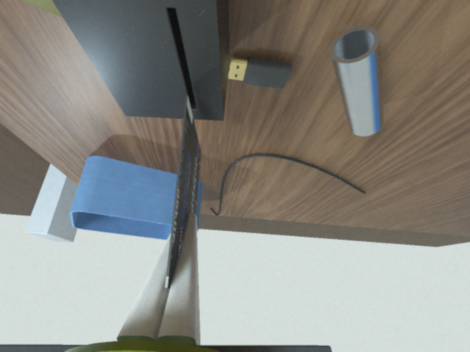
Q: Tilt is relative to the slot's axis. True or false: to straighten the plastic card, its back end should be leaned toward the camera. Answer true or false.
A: false
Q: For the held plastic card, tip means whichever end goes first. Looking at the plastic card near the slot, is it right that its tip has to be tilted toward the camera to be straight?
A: Yes
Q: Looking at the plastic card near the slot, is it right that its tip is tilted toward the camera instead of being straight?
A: No
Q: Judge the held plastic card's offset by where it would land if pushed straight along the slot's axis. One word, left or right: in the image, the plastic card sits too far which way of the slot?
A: right
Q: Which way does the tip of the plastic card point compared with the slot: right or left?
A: Left
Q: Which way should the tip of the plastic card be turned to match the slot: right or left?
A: Right
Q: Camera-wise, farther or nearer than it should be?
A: Farther
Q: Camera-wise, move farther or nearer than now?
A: Nearer
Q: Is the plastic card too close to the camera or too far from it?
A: Too far
